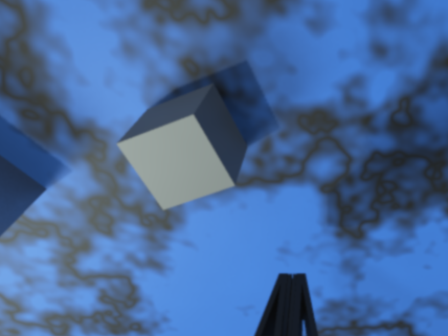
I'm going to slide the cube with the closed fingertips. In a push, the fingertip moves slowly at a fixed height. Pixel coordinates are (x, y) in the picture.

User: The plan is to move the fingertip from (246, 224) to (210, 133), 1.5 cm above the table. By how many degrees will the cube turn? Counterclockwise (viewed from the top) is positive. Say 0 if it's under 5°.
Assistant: 53
